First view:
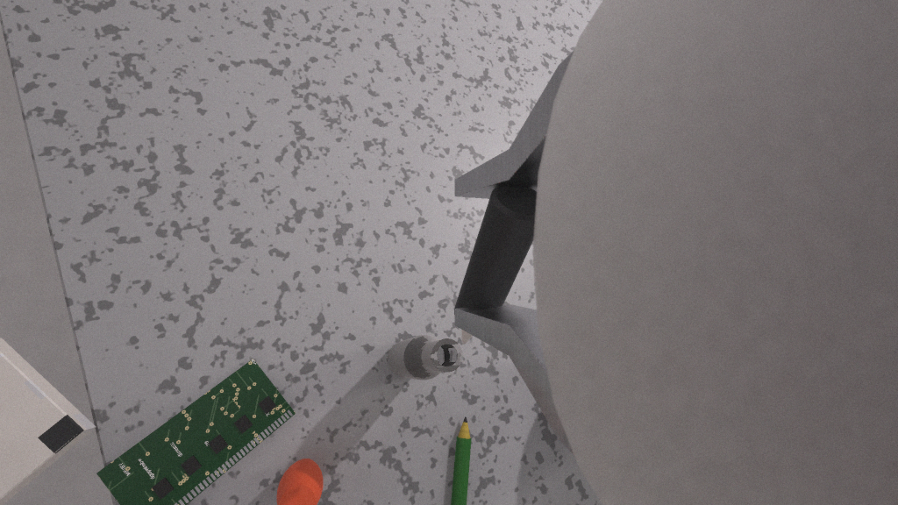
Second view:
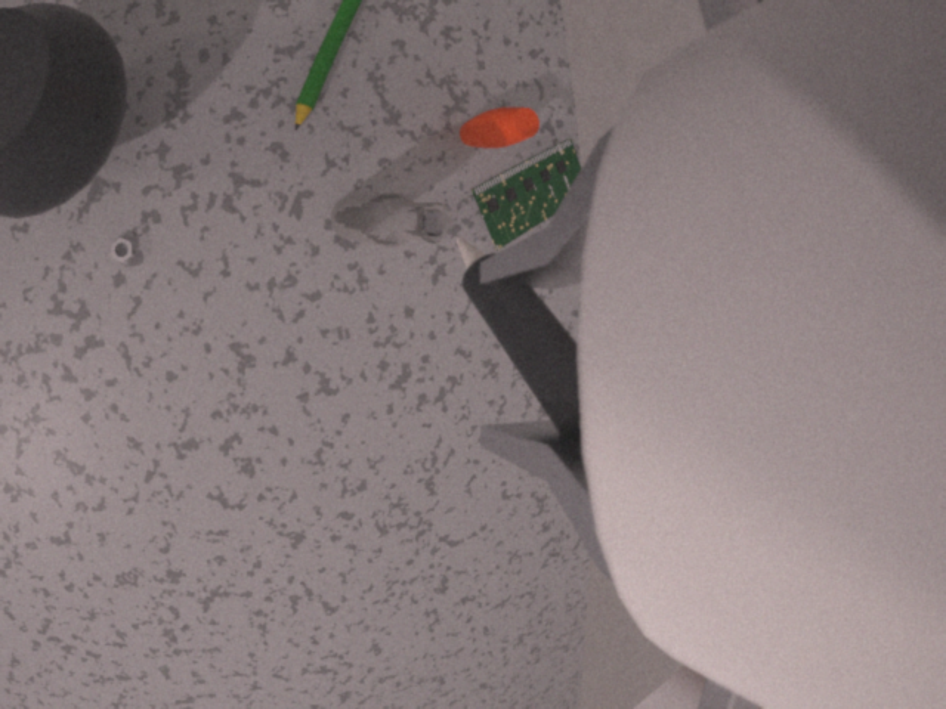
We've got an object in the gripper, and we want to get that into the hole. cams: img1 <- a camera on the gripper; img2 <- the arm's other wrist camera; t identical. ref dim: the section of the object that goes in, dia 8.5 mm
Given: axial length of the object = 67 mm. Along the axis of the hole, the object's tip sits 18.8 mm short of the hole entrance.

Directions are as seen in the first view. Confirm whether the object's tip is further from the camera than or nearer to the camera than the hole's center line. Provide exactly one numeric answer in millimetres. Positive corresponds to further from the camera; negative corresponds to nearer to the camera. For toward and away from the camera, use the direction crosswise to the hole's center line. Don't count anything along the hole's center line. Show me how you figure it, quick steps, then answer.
The first view: tip at (463, 342), hole at (447, 355)
The second view: tip at (459, 239), hole at (435, 222)
Let g be the gap along the axis, d the offset away from the first view's camera, and s the offset downward in the first view
s ≈ -4.1 mm
In the first view it looks 6.4 mm out along the axis: 0.29 g + 0.96 d + 0.04 s = 6.4
In the second view it looks 7.3 mm out along the axis: 0.45 g - 0.89 d + 0.02 s = 7.3
Solving: g = 18.7 mm, d = 1.2 mm
So: 1.2
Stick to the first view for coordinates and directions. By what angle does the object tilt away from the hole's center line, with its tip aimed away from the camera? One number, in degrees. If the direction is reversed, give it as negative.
2
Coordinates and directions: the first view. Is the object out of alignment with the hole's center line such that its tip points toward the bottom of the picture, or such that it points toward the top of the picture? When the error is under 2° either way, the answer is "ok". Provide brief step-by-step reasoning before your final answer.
Tip at (463, 342)
50 mm back along its center line: (501, 246)
If it were straight, that would be at (531, 330)
The difference has a component of 89.6 px toward the top of the picture
At about 3.82 px/mm, that's 89.6 / 3.82 = 23.5 mm
Its rear end leans asin(23.5 / 50) = 28° that way, so its tip points toward the bottom of the picture
So: Down
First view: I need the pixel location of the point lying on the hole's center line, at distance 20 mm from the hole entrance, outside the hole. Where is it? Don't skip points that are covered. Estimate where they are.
(463, 353)
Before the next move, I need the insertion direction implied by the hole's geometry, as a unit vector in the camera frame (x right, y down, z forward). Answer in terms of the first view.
[-0.30, 0.27, 0.91]
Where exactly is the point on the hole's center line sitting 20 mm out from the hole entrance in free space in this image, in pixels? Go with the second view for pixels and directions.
(466, 225)
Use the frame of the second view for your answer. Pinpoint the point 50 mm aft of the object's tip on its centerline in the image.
(550, 361)
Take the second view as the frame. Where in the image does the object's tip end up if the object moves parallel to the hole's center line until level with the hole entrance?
(430, 235)
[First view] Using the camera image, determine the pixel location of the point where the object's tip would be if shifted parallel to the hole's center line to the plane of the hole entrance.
(448, 344)
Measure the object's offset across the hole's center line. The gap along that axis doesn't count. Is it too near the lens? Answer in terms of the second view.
Yes
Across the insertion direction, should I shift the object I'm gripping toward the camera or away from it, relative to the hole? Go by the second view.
I should shift it away from the camera.
